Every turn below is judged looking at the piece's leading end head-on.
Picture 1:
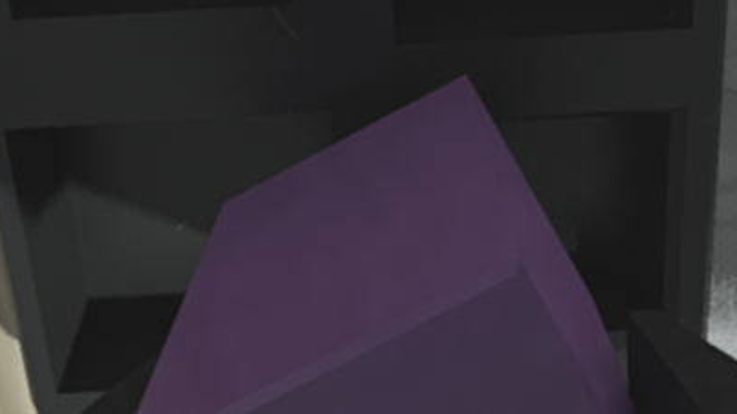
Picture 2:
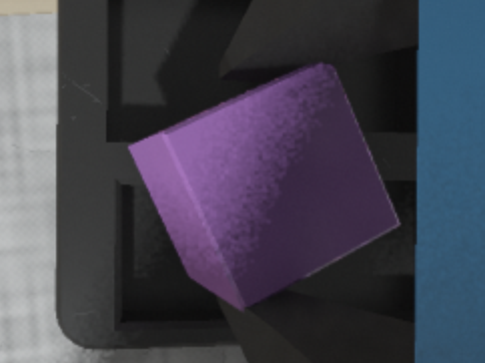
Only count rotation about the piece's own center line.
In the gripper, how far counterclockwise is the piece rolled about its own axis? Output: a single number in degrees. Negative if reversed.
-26

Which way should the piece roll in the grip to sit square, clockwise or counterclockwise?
Counterclockwise
